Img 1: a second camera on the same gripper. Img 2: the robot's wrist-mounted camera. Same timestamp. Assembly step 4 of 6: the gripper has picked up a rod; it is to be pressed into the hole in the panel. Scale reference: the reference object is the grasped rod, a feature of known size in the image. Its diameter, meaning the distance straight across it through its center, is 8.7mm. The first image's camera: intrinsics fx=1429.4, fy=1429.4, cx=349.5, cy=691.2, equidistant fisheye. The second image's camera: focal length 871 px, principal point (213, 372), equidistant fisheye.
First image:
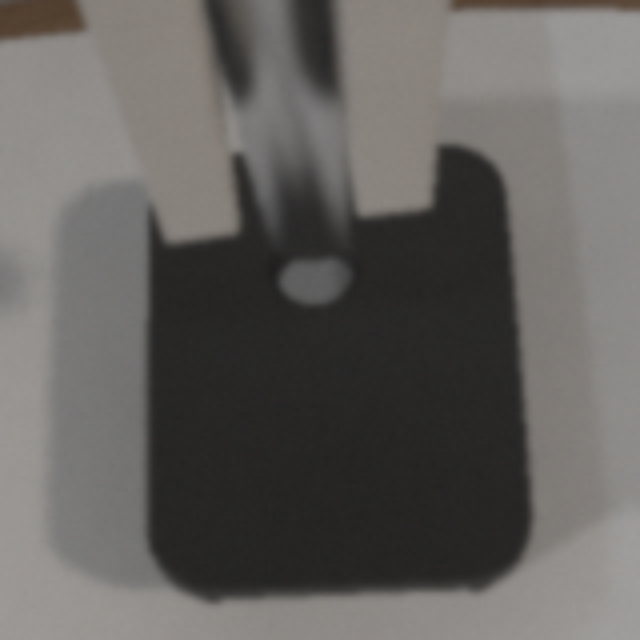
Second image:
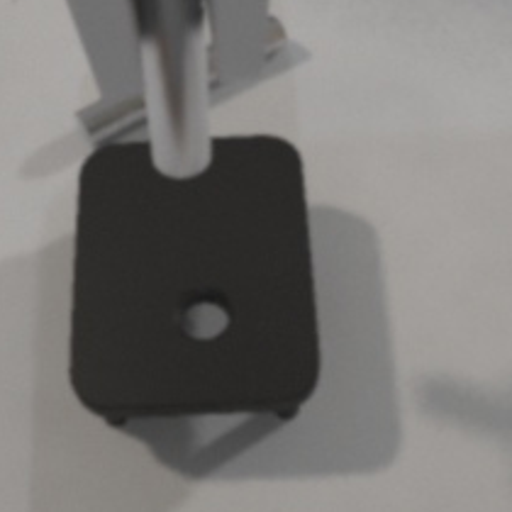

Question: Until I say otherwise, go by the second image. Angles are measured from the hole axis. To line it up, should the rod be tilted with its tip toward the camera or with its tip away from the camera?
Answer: Tilt it 4° with its tip away from the camera.

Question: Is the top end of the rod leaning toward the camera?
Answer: No

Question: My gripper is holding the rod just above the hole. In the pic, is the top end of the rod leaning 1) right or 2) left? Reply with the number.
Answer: 1

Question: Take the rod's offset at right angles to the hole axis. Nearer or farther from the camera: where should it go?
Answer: nearer

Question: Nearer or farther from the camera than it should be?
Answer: farther

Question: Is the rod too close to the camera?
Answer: No.
